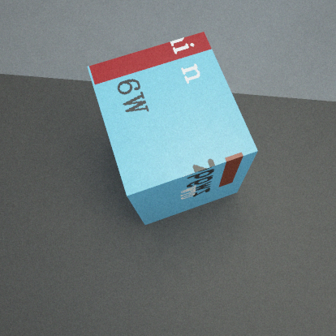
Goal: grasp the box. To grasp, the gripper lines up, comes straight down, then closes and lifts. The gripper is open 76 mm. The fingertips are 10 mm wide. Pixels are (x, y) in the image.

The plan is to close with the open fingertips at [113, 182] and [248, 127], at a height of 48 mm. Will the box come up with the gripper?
Yes
